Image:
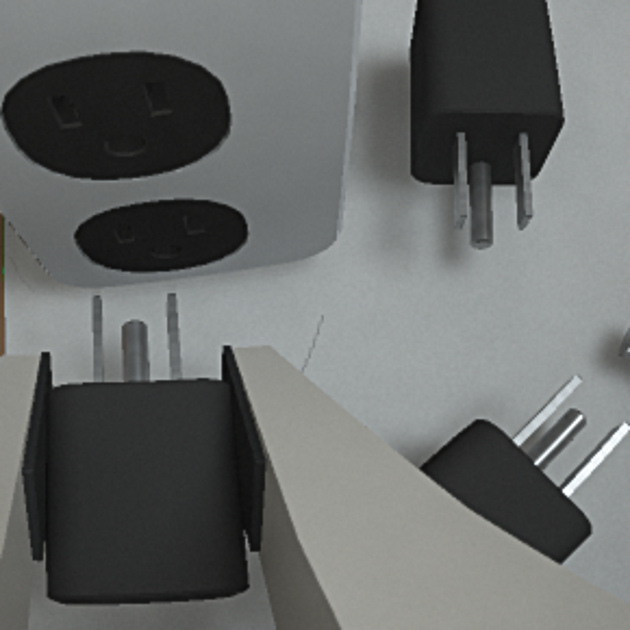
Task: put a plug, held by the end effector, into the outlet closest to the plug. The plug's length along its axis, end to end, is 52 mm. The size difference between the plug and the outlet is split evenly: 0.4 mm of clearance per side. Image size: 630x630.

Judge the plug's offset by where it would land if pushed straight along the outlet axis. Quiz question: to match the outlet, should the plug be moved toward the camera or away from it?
Toward it
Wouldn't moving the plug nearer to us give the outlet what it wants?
Yes
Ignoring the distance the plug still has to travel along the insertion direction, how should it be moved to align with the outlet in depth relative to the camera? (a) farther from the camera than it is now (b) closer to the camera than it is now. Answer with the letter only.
b
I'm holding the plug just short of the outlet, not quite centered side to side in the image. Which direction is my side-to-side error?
Leftward.
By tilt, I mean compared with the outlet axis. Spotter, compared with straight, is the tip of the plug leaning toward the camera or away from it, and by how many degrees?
Away from the camera, 5°
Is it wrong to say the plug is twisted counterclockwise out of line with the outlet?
Yes
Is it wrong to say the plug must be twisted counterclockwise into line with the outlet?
No
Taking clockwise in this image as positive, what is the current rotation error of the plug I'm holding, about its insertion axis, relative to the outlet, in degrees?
+10°
